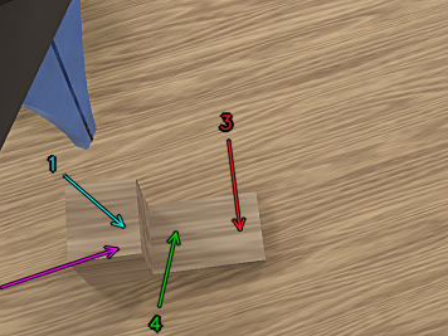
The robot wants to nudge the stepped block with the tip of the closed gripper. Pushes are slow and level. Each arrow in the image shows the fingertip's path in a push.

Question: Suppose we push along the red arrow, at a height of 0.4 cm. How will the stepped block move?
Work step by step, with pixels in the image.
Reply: The push goes from (228, 140) to (240, 229).
In the image, it goes mostly down.
The center of mass is at (133, 234). Projected to the push's height, it's at (138, 243).
The push's line passes right of the center of mass.
Pushing down, right of the center of mass, turns it clockwise.
Answer: It slides, and turns clockwise by about 20° (seen from above).
